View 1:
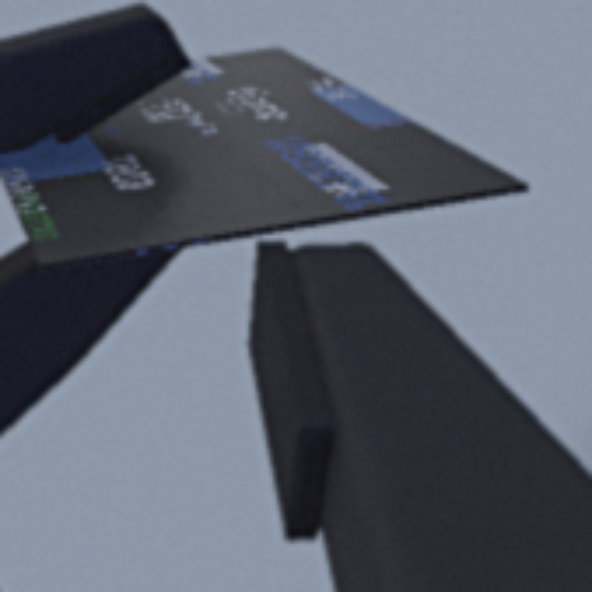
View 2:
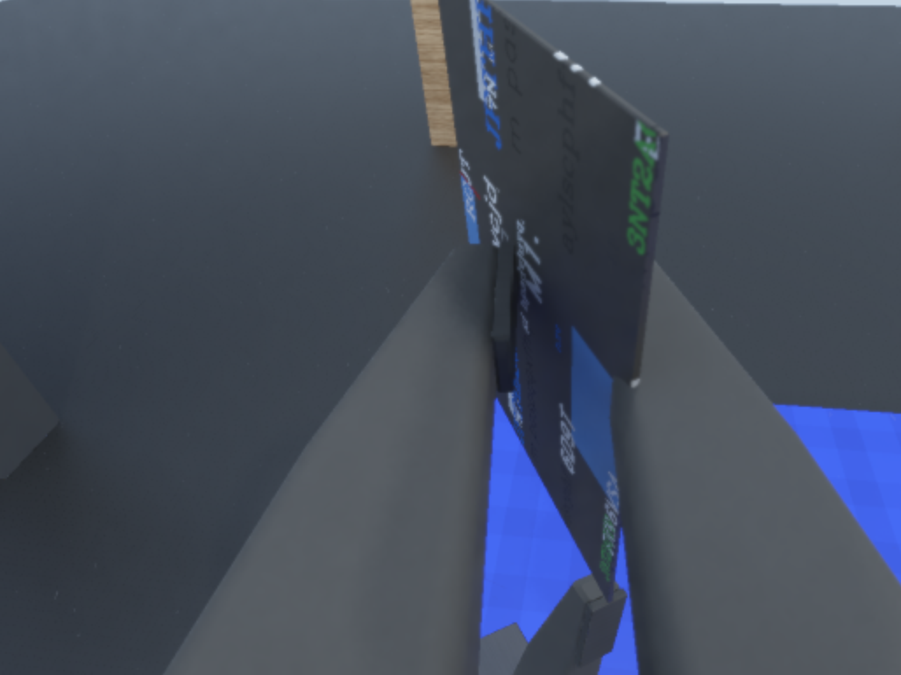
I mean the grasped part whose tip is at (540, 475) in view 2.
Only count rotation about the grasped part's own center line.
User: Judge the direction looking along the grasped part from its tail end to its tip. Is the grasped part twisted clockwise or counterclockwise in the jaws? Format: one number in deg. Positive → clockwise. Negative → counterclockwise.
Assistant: -25
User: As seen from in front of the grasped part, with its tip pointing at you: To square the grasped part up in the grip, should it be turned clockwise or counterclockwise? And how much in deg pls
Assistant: 25° counterclockwise
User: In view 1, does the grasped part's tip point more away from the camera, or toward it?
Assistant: toward
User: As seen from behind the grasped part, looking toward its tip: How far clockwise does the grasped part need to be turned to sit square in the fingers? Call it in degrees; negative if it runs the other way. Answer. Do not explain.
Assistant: +25
